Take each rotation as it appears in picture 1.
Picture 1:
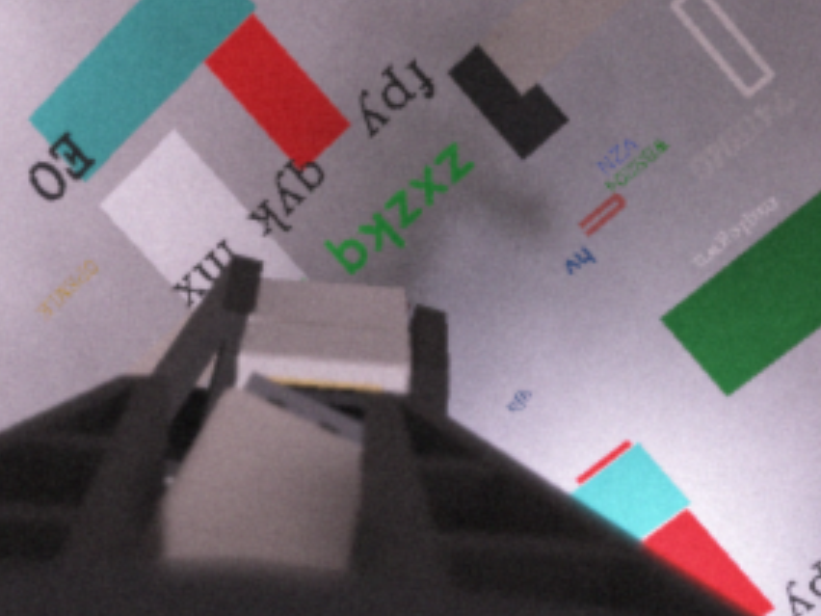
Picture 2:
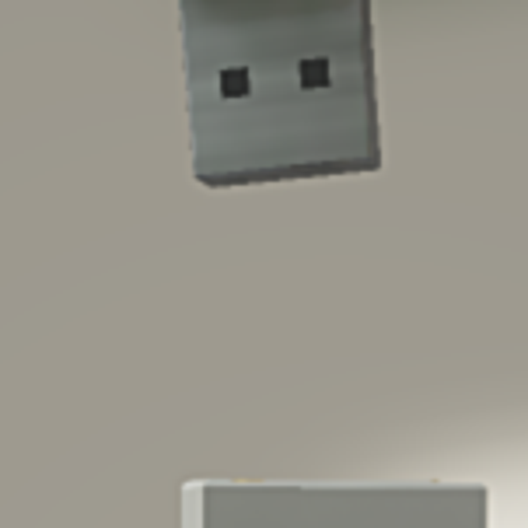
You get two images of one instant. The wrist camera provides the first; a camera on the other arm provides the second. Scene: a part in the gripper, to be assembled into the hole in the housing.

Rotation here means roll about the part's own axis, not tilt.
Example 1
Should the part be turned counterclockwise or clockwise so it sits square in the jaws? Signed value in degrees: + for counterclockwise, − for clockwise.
21
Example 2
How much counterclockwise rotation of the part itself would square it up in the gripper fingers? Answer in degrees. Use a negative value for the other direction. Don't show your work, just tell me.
21
